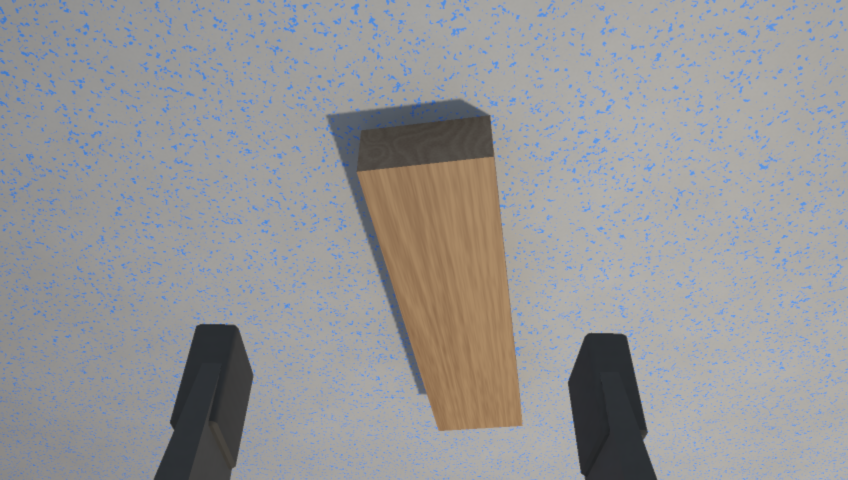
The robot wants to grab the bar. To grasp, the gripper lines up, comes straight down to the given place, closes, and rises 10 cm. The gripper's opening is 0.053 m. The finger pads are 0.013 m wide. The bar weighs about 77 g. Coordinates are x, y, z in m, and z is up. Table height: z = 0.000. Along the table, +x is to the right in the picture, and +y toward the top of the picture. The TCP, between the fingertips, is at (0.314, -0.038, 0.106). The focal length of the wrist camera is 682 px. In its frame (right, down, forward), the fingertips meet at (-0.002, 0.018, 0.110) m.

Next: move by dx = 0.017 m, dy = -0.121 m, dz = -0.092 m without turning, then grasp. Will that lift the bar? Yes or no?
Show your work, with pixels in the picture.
Open fingertips: (395, 315) and (533, 318)
Their height above the table: 0.014 m
Way in: clear.
The fingers overlap it by 0.004 m from their tips.
Width at the pads: 0.042 m
Once gripped, the pads press on it about 10° from head-on.
Weight: about 77 g
Center of mass: (458, 308), 0.002 m horizontally from the middle of where it's gripped
The pads can hold that.
Answer: Yes

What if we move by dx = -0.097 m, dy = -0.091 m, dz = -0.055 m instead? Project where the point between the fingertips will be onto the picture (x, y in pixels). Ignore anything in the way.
(111, 355)

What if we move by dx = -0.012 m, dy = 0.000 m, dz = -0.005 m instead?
(339, 328)
